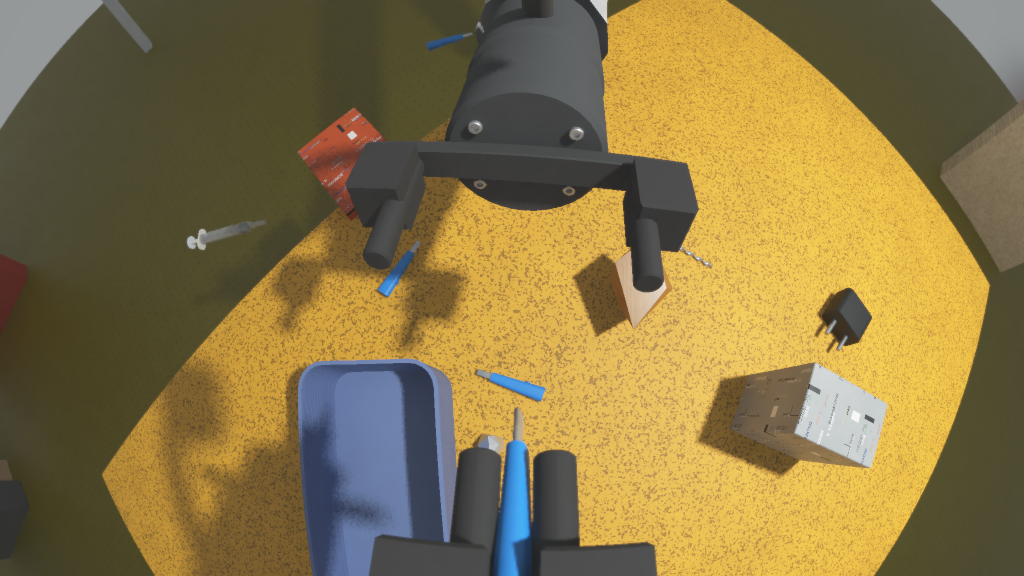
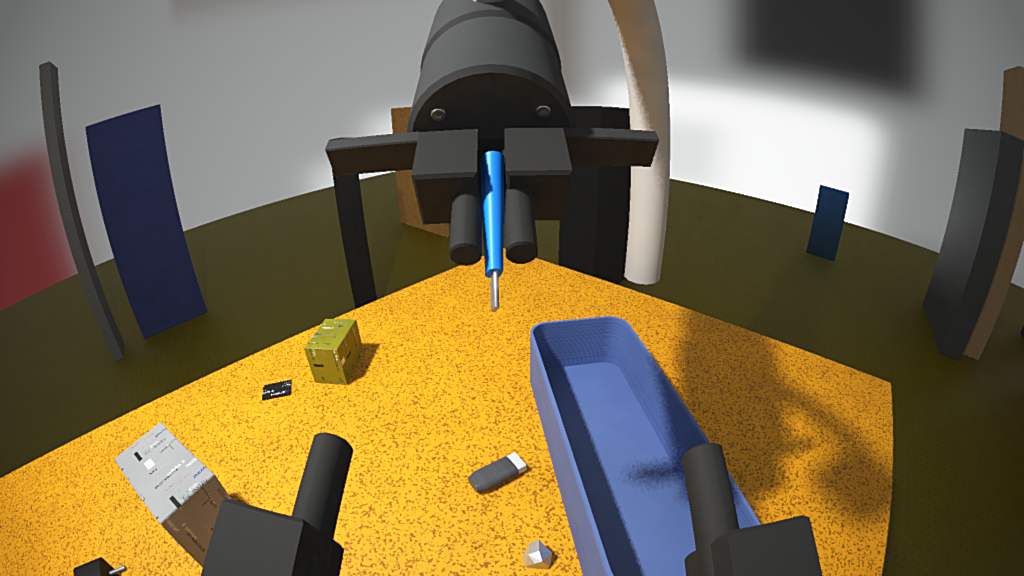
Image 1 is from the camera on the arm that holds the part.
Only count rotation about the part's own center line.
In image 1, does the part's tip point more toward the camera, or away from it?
away
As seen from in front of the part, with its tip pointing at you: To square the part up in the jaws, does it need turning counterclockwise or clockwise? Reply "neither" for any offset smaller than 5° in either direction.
counterclockwise
